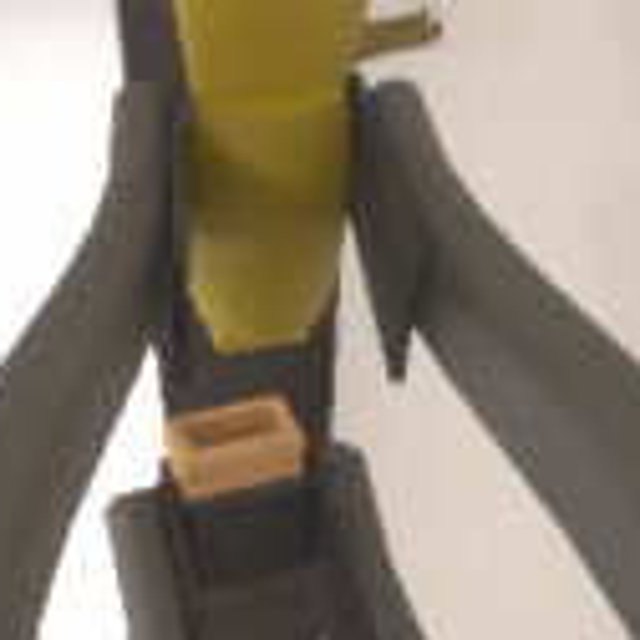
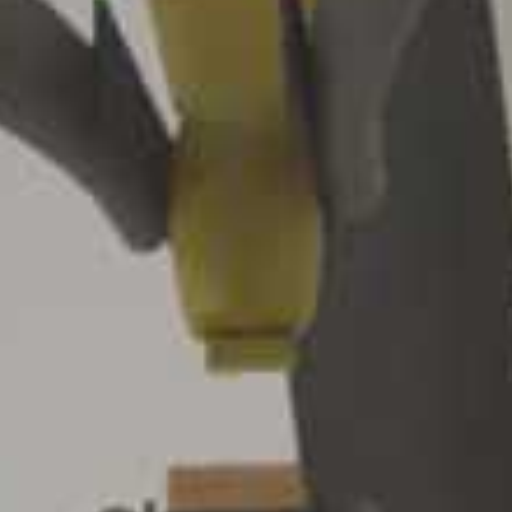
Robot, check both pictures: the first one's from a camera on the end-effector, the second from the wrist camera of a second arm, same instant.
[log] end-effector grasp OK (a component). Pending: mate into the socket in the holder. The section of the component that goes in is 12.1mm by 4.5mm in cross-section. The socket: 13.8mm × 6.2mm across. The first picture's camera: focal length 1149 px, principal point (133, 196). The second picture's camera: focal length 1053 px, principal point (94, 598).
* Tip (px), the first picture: (257, 336)
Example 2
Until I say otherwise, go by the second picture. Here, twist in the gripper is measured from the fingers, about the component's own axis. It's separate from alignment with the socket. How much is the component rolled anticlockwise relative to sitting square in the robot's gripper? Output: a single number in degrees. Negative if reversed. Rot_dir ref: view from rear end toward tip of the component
+14
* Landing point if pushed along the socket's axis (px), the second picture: (256, 472)
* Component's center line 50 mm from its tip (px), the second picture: (236, 32)
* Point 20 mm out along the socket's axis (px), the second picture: (224, 341)
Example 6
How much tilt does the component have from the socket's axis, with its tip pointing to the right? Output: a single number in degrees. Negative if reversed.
-1
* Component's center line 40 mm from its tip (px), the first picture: (271, 74)
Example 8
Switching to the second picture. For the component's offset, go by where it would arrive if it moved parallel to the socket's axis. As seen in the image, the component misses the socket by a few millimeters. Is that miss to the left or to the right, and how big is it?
To the right, 3 mm
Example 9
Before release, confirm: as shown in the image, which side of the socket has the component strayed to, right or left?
Right
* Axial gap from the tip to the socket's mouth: 15 mm
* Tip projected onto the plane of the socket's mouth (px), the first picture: (258, 426)
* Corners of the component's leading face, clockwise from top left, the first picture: (212, 333), (292, 319), (303, 339), (221, 354)
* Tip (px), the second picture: (250, 367)
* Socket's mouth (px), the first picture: (233, 427)
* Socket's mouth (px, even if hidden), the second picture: (230, 476)
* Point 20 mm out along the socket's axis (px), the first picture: (231, 308)
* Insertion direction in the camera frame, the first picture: [0.05, 0.88, 0.46]
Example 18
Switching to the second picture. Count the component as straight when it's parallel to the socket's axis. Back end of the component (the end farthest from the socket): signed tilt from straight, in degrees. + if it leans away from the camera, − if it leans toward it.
-7°
